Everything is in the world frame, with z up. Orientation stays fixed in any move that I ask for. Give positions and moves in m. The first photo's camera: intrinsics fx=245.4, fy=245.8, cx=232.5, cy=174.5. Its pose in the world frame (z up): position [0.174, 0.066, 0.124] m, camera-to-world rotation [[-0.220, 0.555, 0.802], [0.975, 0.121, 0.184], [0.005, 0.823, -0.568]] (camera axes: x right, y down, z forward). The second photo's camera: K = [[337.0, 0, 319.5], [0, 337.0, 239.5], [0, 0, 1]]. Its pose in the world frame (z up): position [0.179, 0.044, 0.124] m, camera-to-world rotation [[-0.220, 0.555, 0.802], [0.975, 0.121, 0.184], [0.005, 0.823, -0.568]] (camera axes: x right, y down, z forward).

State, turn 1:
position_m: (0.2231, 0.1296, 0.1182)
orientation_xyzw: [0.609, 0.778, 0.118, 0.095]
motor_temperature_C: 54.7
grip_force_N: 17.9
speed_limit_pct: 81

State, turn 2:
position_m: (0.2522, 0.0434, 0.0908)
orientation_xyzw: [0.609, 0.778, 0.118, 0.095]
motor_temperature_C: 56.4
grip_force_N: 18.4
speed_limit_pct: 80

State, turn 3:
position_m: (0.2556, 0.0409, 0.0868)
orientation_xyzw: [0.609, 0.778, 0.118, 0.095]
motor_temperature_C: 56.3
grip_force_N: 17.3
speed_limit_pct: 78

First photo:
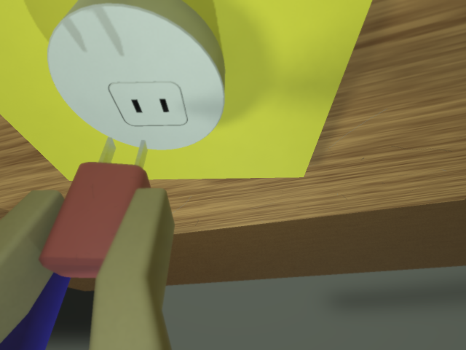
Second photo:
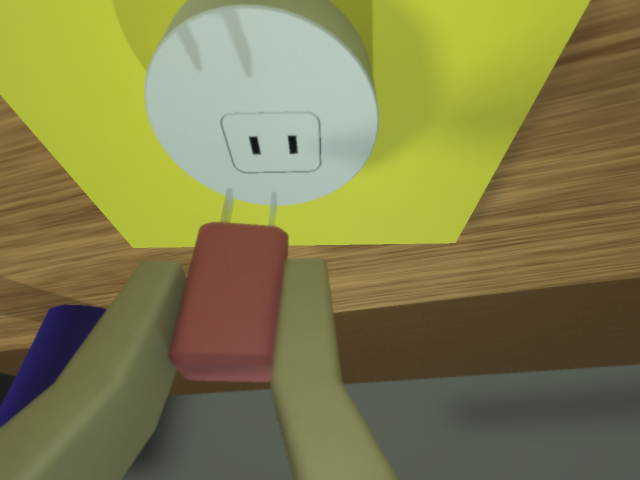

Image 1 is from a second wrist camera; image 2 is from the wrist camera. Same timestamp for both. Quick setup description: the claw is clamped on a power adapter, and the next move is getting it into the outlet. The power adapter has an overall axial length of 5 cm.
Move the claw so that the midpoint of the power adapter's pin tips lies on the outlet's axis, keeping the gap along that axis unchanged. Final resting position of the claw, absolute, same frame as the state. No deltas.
(0.2547, 0.0454, 0.0868)
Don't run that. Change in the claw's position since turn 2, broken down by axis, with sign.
(0.0034, -0.0025, -0.0040)
